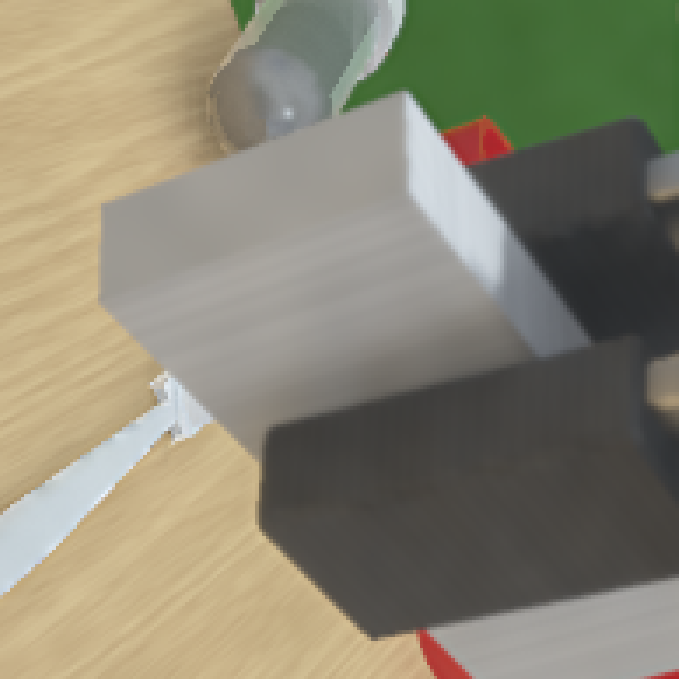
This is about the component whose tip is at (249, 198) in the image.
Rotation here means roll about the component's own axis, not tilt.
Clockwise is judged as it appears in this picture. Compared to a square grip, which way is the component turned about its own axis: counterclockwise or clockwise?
Counterclockwise

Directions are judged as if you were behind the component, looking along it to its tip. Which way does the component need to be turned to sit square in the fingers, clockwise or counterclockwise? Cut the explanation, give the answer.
Counterclockwise

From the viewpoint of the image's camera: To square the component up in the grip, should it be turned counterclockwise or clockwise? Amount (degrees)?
4° clockwise

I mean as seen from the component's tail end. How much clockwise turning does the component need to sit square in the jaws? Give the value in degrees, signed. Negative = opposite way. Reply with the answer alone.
-4
